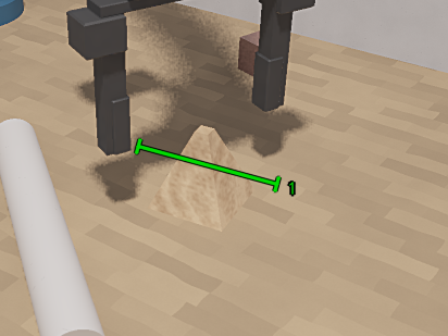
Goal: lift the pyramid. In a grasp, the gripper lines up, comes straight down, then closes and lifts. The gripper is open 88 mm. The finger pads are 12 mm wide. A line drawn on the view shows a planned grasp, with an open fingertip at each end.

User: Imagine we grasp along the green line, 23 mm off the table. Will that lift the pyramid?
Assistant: Yes
